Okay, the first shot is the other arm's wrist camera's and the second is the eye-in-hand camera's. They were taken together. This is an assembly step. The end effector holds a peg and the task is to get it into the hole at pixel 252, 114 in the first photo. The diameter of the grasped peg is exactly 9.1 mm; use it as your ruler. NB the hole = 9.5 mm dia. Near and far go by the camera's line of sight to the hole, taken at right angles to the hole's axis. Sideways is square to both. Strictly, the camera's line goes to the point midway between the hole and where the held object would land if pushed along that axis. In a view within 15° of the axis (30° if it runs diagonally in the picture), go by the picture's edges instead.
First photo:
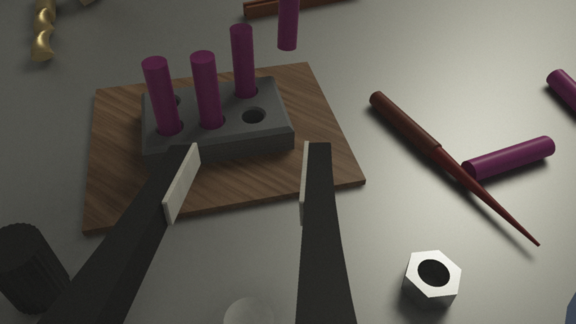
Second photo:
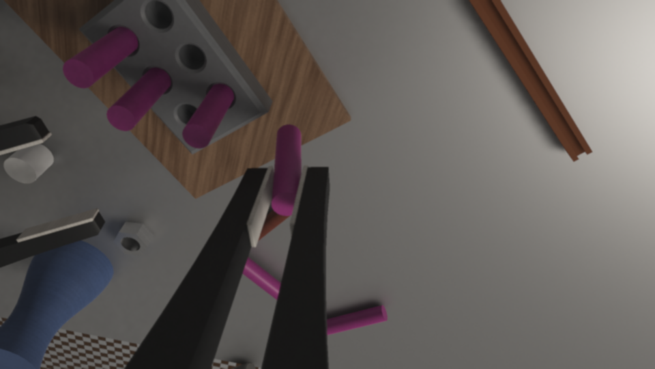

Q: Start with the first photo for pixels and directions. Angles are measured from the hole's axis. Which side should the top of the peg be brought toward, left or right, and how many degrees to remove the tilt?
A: Left, 2.8°
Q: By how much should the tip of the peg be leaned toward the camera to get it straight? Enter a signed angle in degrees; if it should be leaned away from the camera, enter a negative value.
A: -6.4°
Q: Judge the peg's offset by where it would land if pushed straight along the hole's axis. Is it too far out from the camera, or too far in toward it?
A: Too far out from the camera, 38.4 mm.
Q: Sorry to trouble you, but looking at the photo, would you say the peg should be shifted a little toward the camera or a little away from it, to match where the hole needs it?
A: toward
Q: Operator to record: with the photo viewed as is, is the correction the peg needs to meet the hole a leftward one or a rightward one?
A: Leftward
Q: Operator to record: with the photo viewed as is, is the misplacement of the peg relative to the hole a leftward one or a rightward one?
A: Rightward
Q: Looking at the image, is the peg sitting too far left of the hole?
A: No
